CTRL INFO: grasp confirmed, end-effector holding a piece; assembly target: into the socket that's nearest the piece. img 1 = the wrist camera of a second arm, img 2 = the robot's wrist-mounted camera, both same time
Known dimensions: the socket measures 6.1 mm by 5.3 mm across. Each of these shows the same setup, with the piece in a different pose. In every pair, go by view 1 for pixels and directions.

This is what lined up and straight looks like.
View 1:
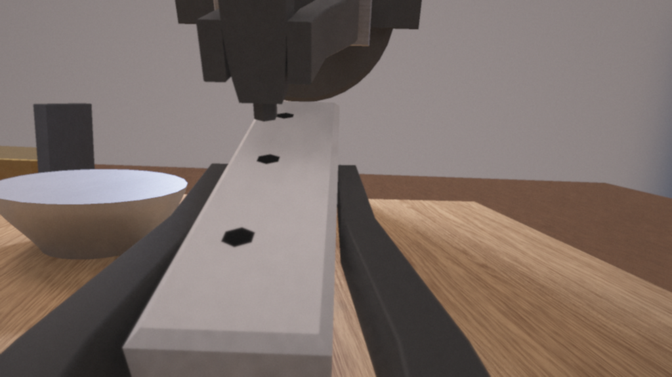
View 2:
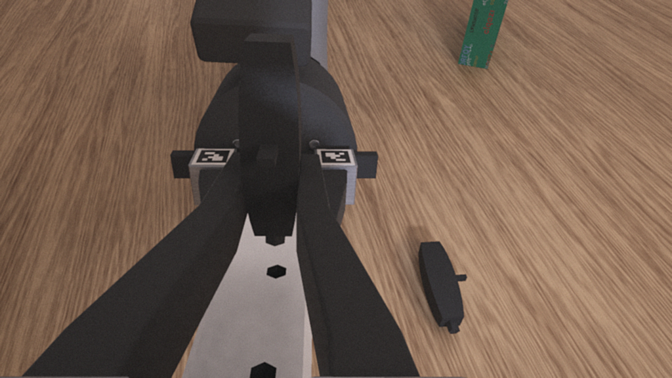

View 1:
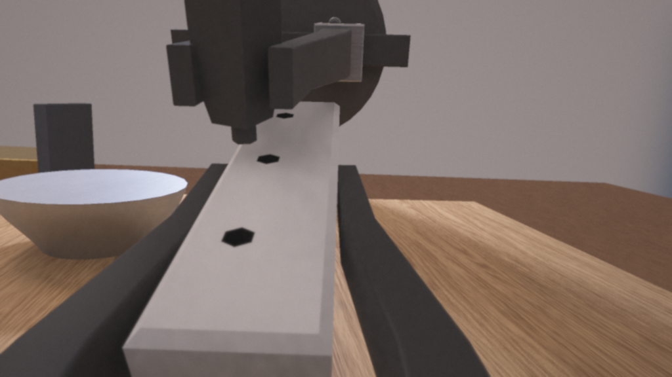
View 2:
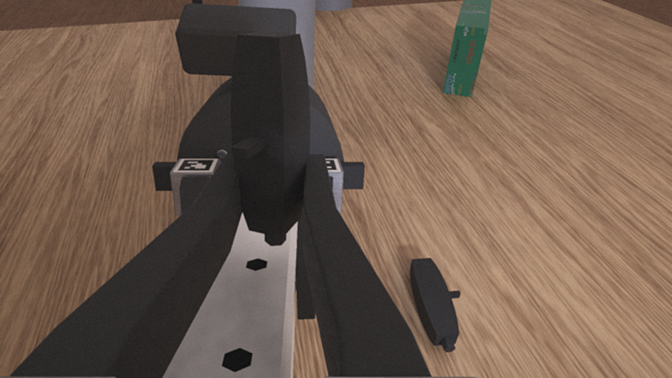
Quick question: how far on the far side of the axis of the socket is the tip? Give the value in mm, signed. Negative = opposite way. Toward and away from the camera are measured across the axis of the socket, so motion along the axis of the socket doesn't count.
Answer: -1.4

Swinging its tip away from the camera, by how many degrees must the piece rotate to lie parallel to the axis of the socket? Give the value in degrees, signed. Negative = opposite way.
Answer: 3

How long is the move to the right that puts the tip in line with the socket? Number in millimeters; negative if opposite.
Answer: 5.2

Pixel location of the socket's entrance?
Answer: [268, 159]
